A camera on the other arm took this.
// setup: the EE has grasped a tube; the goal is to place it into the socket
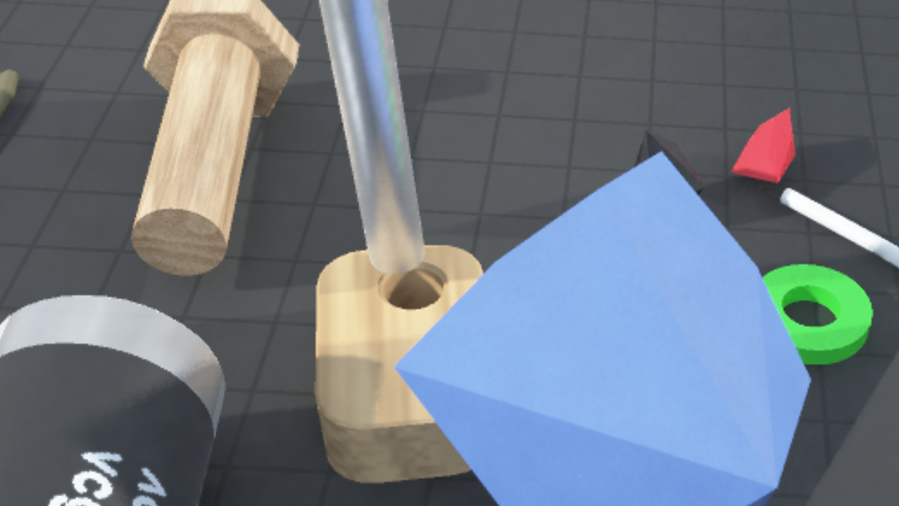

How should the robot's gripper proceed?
Swing the tube's top 2 degrees right, pivoting on its tip. Move the tube 2.6 mm right and 5.8 mm toward the camera. Then guide it straight in.
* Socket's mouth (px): (413, 285)
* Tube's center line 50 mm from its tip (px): (364, 66)
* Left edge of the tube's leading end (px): (369, 258)
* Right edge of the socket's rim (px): (443, 281)
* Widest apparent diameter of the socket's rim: 61 px
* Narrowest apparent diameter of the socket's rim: 41 px
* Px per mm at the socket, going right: 4.7
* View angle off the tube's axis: 46 degrees
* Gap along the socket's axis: 4.1 mm
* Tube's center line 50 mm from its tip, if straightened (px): (374, 60)
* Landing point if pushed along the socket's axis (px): (398, 268)
